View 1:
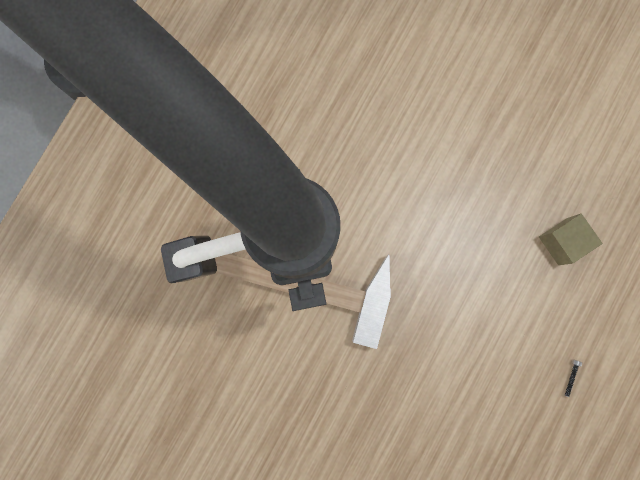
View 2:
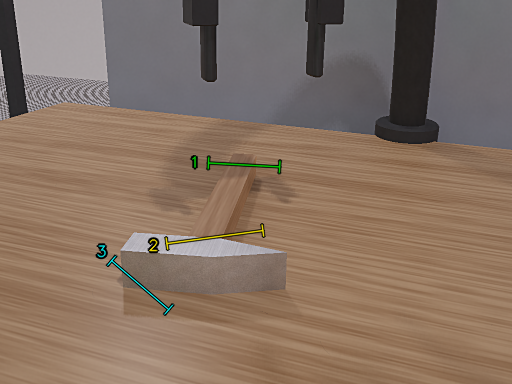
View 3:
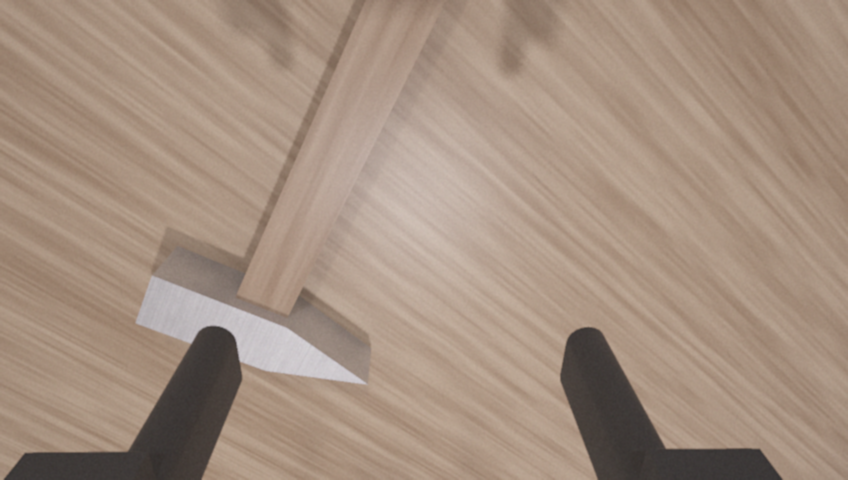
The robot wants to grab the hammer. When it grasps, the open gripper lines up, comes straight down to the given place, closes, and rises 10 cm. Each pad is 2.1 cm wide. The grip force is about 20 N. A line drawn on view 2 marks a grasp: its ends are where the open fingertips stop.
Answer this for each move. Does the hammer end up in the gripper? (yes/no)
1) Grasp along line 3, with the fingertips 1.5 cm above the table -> no
